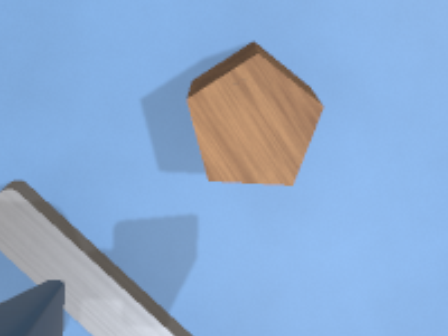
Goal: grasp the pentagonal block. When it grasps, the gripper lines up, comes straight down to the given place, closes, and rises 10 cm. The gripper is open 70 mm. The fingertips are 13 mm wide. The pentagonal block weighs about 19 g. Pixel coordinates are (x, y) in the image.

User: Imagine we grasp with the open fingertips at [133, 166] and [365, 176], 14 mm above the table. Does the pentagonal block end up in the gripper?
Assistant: Yes
